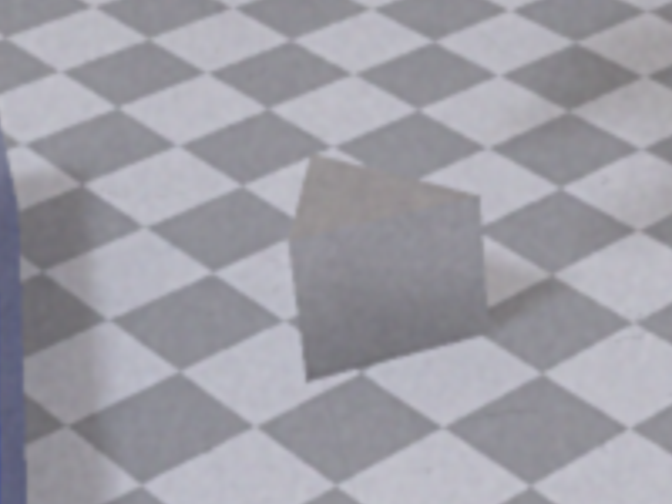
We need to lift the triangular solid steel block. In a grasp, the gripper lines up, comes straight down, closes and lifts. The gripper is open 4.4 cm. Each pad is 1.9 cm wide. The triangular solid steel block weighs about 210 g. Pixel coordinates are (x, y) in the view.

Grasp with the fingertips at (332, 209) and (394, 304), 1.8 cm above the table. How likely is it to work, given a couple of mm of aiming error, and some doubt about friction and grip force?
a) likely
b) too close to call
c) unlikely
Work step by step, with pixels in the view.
Way in: clear.
The fingers overlap it by 1.9 cm from their tips.
Width at the pads: 3.3 cm
Once gripped, the pads press on it head-on.
Weight: about 210 g
Center of mass: (367, 266), 0.5 cm horizontally from the middle of where it's gripped
The pads can hold that.
Answer: a
